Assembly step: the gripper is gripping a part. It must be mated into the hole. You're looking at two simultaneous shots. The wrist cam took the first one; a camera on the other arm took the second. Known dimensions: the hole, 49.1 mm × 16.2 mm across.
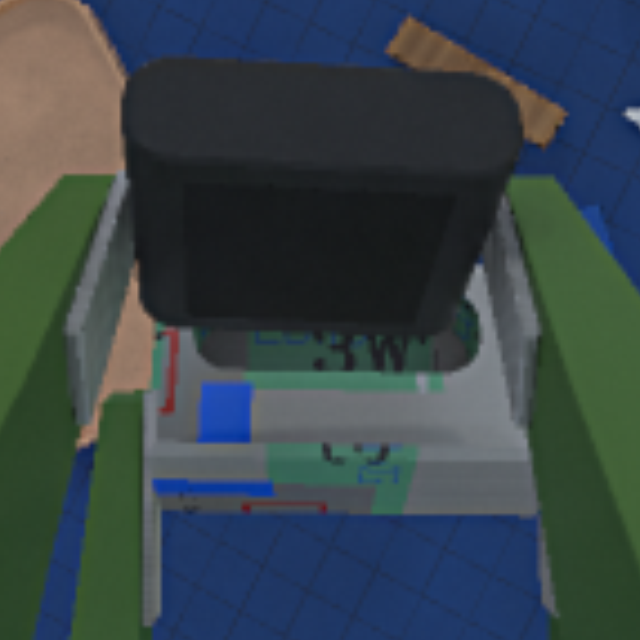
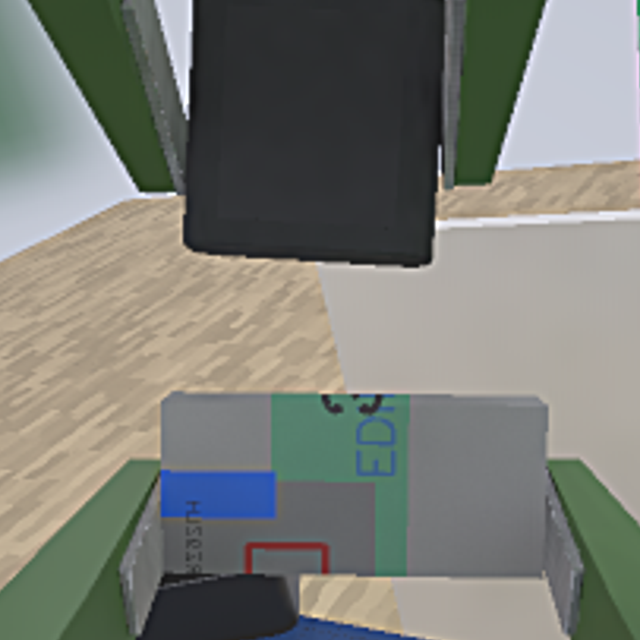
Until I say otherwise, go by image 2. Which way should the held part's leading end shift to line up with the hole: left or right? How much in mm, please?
7.0 mm right
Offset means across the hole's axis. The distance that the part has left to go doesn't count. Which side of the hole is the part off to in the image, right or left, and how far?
Left, 7.0 mm
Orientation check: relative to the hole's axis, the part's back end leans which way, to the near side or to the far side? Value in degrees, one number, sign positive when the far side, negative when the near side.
0
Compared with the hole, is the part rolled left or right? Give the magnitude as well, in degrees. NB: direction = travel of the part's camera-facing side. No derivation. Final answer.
0°
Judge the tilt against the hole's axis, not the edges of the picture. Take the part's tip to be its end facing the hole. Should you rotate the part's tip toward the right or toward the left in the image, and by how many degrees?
Toward the right, 3°
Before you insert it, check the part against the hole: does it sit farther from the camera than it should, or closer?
Closer
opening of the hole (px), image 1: (337, 327)
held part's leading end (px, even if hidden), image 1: (299, 288)
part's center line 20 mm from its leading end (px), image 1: (308, 225)
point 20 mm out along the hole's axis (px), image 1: (341, 275)
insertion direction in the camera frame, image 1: [-0.04, 0.49, 0.87]
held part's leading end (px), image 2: (308, 256)
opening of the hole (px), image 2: (342, 393)
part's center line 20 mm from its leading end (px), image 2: (314, 150)
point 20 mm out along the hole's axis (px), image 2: (343, 293)
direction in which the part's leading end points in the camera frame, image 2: [-0.06, 0.99, 0.09]
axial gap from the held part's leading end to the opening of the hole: 26.4 mm
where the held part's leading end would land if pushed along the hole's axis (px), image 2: (307, 393)
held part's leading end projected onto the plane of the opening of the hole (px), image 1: (298, 357)
